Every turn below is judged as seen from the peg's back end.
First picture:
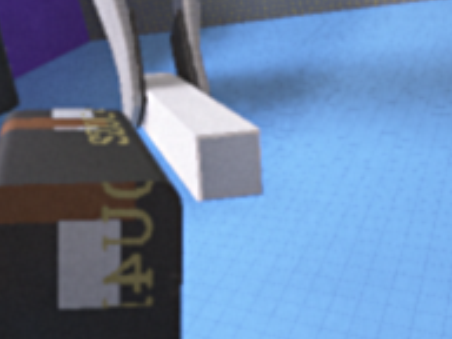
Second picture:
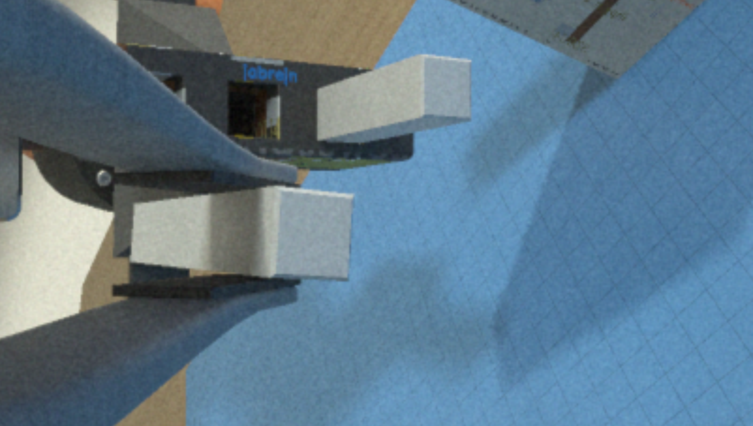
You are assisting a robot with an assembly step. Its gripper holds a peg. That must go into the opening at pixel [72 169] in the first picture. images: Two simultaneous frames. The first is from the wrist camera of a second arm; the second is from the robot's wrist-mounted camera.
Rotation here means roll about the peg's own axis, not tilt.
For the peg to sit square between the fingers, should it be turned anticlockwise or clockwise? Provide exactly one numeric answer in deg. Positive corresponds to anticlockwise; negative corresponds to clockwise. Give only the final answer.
4
